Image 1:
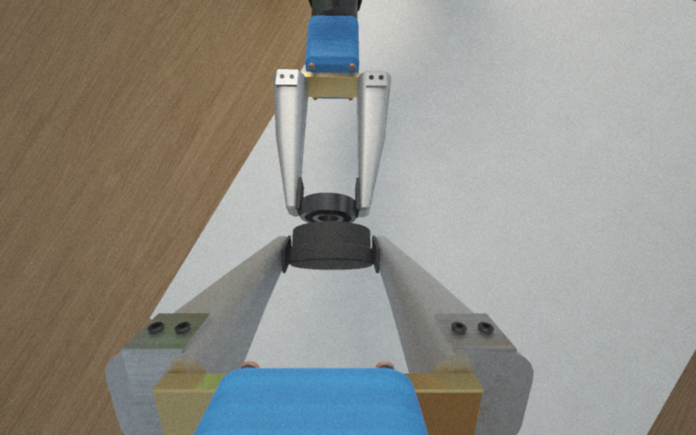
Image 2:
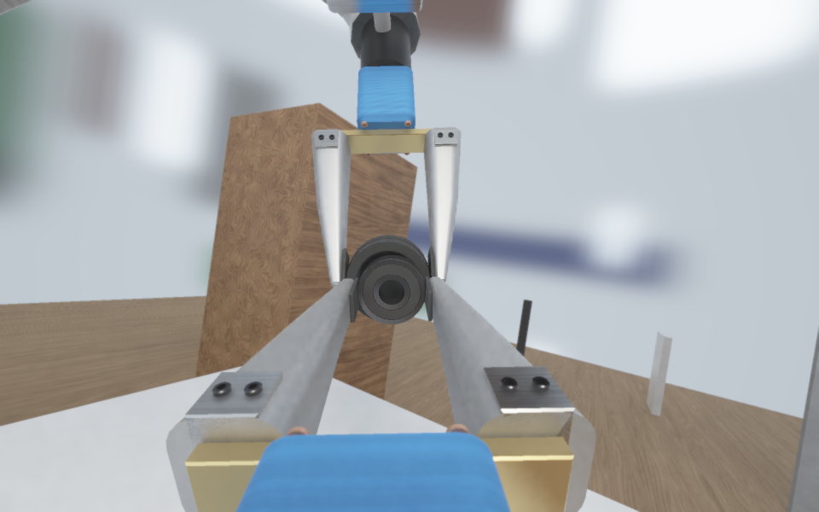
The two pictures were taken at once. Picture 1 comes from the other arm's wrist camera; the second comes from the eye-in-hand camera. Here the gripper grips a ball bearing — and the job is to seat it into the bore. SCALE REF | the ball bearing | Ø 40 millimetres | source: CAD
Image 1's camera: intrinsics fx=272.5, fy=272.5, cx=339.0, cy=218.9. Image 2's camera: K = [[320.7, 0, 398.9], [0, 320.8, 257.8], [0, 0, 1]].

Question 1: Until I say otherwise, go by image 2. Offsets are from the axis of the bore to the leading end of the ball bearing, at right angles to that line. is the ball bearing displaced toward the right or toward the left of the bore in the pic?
toward the right
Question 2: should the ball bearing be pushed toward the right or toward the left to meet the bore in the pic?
toward the left
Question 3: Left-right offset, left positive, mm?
-2.6 mm
